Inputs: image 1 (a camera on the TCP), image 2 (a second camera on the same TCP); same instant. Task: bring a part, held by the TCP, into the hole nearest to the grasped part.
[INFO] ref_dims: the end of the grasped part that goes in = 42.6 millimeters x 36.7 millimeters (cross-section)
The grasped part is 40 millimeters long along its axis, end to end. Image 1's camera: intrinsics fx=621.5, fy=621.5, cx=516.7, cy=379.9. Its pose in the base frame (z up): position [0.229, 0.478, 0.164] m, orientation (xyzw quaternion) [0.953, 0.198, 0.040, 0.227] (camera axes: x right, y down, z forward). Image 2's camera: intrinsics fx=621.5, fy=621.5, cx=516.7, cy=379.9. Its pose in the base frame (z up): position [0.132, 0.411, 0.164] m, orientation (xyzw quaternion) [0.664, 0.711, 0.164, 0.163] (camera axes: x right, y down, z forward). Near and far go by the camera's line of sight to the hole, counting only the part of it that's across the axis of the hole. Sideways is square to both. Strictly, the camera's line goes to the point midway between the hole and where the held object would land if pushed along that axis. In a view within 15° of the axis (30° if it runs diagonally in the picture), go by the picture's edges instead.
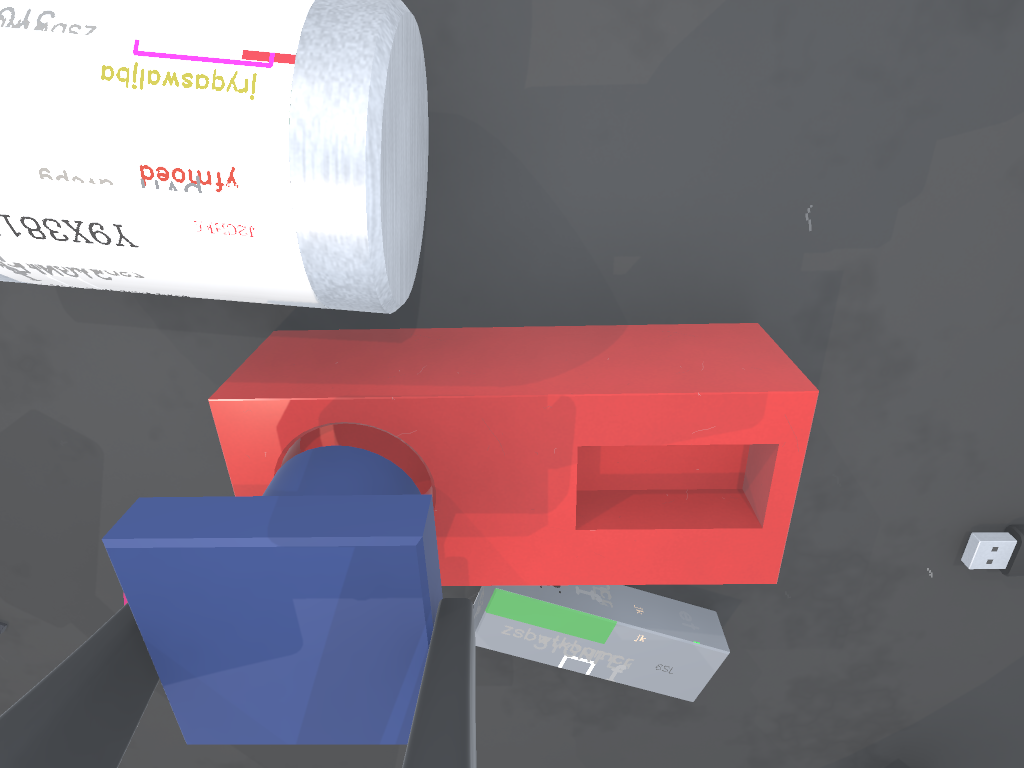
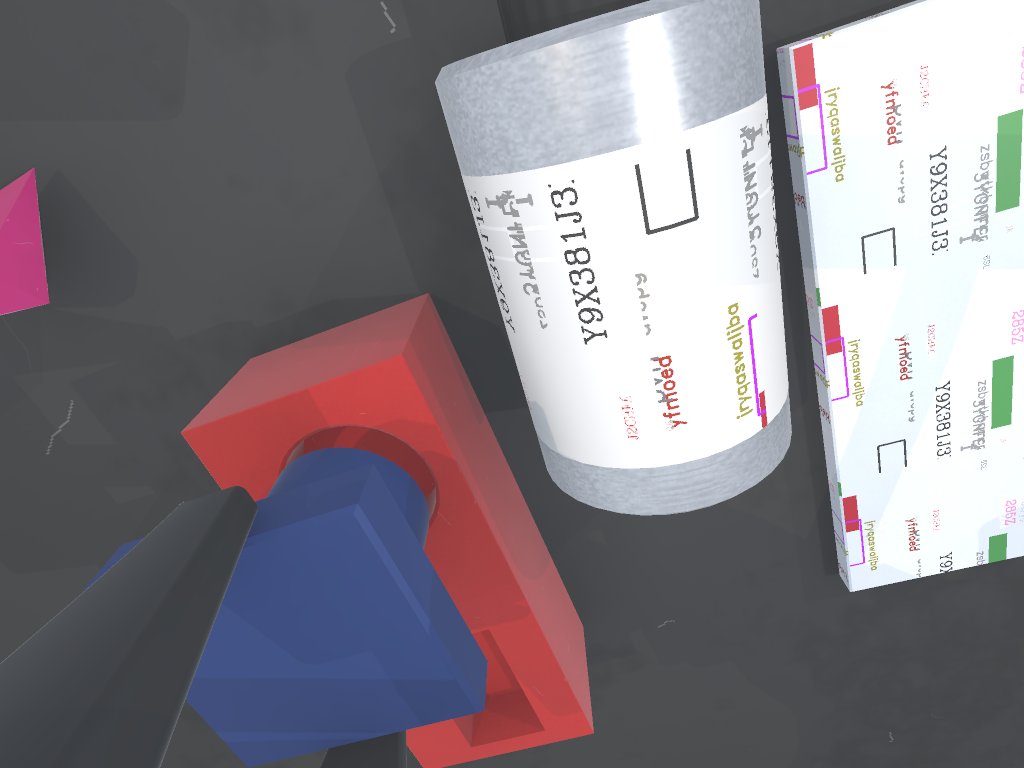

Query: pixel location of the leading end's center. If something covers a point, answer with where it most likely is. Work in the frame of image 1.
(348, 510)
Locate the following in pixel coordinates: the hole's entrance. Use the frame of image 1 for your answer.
(355, 491)
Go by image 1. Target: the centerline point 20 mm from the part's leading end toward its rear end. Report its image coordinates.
(323, 572)
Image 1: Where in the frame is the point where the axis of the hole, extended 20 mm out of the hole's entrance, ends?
(332, 548)
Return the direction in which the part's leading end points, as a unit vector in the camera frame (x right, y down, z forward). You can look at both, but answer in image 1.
[0.01, -0.45, 0.89]
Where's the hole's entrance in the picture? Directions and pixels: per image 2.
(359, 493)
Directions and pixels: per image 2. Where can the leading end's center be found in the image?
(351, 511)
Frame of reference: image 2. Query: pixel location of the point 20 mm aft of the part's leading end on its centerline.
(326, 574)
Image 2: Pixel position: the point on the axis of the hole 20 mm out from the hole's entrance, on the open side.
(336, 550)
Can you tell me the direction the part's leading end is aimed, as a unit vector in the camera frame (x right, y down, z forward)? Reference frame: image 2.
[0.01, -0.45, 0.89]
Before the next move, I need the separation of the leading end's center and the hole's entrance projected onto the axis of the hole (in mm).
6.8
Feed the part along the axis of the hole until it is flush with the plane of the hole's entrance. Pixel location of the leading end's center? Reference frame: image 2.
(358, 493)
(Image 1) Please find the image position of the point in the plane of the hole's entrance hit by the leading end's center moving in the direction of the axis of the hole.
(355, 492)
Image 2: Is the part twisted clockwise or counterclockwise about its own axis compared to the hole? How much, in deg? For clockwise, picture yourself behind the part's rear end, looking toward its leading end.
0 deg
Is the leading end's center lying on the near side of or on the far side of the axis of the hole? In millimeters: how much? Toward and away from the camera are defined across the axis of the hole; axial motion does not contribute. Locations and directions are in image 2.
0.1 mm to the far side
